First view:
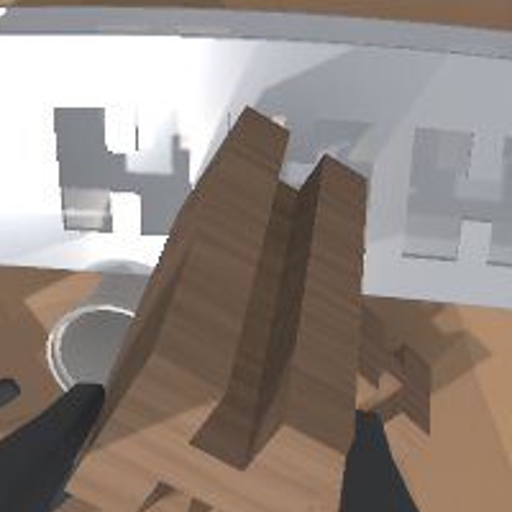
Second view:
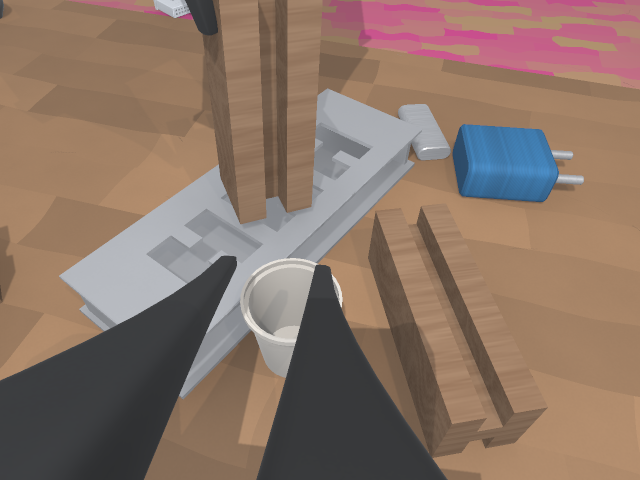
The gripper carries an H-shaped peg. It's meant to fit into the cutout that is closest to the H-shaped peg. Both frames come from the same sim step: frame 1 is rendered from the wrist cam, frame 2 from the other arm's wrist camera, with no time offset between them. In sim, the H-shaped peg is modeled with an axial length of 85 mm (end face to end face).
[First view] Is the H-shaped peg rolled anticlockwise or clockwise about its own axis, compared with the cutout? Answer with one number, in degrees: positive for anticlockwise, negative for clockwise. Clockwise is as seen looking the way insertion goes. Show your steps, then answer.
Across its tip, its midline runs from (211, 160) to (329, 230)
Matched to the cutout, that would run from (202, 191) to (340, 199)
So it's rolled about 30° clockwise
Answer: -30
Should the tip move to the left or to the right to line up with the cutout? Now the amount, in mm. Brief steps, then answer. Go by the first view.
Tip at (270, 195), cutout at (298, 184)
Gap along the axis ≈ 5.1 mm
Pushed straight in, it lands at (274, 184)
Its miss has a component of 23.0 px to the left
Scale that way ≈ 4.71 px/mm
Offset = 23.0 / 4.71 = 4.9 mm
Answer: 4.9 mm right
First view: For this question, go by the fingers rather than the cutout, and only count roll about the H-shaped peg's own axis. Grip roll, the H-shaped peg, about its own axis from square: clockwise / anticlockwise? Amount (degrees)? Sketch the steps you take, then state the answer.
Across its tip, its midline runs from (211, 160) to (329, 230)
Square in the fingers, that would run from (202, 191) to (340, 199)
So it's rolled about 30° clockwise
Answer: 30° clockwise
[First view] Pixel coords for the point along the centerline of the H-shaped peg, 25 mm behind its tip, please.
(255, 254)
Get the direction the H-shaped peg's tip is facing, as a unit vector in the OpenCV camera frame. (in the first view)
[0.08, -0.59, 0.81]
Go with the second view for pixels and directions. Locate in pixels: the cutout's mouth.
(272, 194)
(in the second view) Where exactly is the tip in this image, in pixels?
(264, 192)
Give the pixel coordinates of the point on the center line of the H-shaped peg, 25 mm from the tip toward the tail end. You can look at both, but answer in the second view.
(262, 140)
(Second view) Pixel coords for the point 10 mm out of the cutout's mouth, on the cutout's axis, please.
(271, 175)
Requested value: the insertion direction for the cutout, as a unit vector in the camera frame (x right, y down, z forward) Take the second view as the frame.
[-0.03, 0.67, 0.75]
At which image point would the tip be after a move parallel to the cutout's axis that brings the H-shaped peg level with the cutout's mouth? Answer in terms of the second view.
(265, 201)
